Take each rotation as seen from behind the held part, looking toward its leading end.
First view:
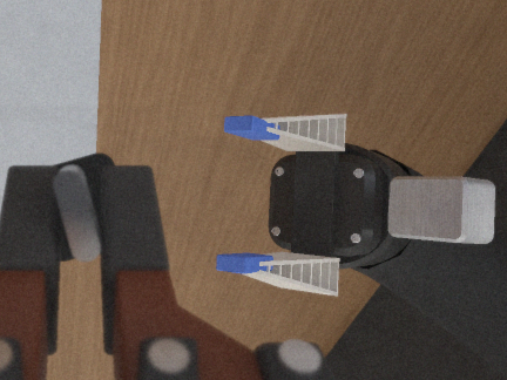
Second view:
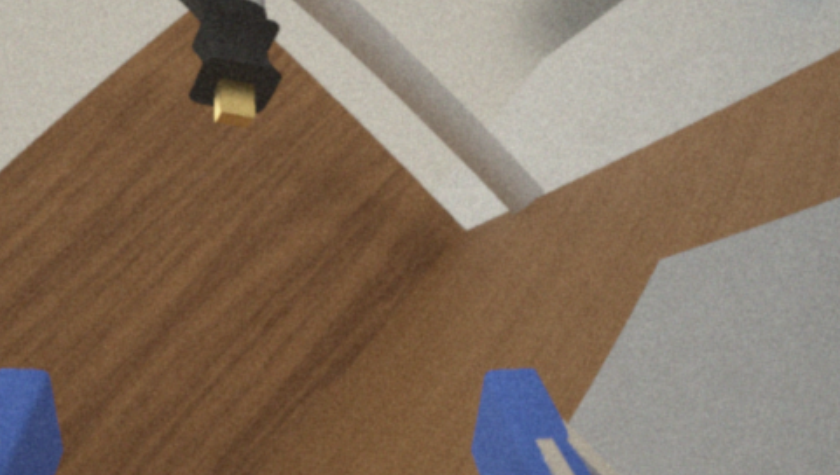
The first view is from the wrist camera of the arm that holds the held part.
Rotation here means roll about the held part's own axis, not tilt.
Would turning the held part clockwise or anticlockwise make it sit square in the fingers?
clockwise
